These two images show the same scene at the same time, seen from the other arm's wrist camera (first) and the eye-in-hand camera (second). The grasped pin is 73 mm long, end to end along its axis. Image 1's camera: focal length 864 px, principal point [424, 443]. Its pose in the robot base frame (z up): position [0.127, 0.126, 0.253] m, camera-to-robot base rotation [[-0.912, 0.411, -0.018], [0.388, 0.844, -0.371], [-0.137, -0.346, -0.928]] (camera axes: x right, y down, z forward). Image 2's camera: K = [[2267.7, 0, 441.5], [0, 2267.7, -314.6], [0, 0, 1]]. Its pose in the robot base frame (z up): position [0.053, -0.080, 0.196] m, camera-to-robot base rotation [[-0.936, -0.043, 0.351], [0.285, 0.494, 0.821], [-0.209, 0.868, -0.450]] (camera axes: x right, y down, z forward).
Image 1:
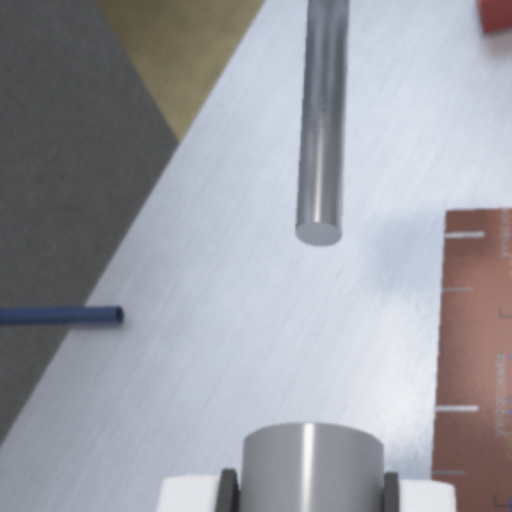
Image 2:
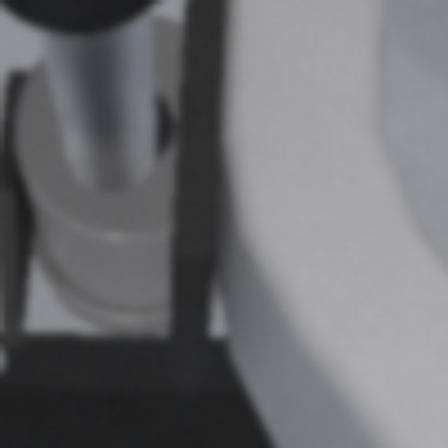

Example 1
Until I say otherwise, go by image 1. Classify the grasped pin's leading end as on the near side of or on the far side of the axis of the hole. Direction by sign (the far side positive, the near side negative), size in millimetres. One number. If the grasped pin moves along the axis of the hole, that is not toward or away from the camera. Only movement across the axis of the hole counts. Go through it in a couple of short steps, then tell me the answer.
Image 1: leading end at [318, 234], hole at [314, 443]
Image 2: leading end at [112, 147], hole at [130, 123]
Let g be the gap along the axis, d the offset away from image 1's camera, and s the offset to the right in image 1
s ≈ -0.7 mm
In image 1 it looks 27.7 mm out along the axis: 0.95 g - 0.3 d = 27.7
In image 2 it looks -1.4 mm out along the axis: 0.22 g + 0.97 d - 0.09 s = -1.4
Solving: g = 26.8 mm, d = -7.6 mm
Answer: -7.6
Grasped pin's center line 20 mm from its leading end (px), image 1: [324, 108]
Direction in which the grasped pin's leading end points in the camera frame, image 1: [0.00, 0.95, -0.30]
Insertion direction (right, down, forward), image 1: [0.00, 0.95, -0.30]
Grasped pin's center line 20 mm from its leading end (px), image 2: [102, 77]
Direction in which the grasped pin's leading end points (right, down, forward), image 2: [-0.10, 0.40, 0.91]
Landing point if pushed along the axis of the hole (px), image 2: [122, 218]
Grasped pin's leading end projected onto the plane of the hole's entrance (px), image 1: [309, 425]
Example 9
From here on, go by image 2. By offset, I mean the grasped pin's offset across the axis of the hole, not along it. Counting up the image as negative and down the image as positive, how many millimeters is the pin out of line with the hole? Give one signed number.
+7.5 mm
